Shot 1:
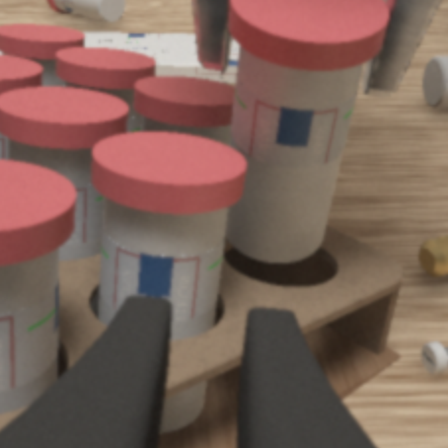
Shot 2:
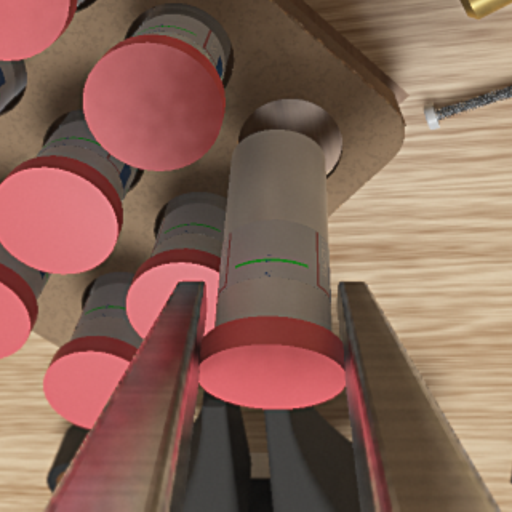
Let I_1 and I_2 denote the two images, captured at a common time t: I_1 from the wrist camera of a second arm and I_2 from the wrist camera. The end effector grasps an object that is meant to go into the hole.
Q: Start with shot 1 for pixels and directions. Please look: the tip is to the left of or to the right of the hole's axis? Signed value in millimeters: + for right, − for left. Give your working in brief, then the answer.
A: Tip at (272, 229), hole at (280, 258)
Gap along the axis ≈ 7.1 mm
Pushed straight in, it lands at (268, 256)
Its miss has a component of 12.3 px left
Scale that way ≈ 4.26 px/mm
Offset = 12.3 / 4.26 = 2.9 mm
=> -2.9

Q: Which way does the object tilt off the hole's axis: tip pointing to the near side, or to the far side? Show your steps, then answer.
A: If it were straight, the object would be seen about 66° from end-on
It's seen about 47° from end-on
Its back end leans 66 - 47 = 19° to the near side, so its tip points to the far side
=> far side
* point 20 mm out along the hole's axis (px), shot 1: (293, 179)
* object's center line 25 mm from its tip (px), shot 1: (286, 142)
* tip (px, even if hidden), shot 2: (278, 159)
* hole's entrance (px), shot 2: (290, 147)
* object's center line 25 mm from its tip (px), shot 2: (275, 243)
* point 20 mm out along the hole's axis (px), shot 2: (289, 187)
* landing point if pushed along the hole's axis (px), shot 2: (279, 146)
